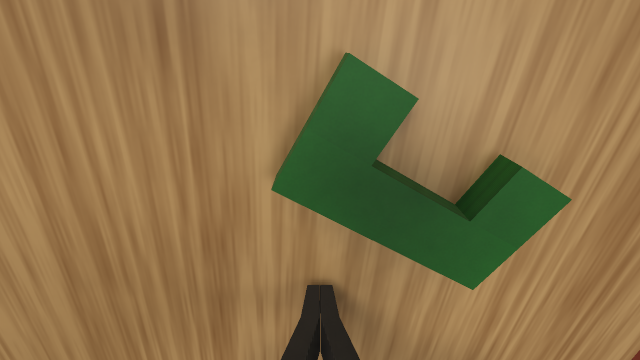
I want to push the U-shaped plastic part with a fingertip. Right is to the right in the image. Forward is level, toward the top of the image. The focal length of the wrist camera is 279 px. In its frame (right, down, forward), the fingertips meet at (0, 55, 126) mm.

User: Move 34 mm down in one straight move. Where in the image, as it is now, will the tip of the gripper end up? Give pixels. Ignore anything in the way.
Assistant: (319, 253)

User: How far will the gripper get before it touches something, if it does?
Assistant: About 4 mm

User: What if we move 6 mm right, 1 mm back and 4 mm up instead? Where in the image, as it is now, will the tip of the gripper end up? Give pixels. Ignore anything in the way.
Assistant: (334, 311)
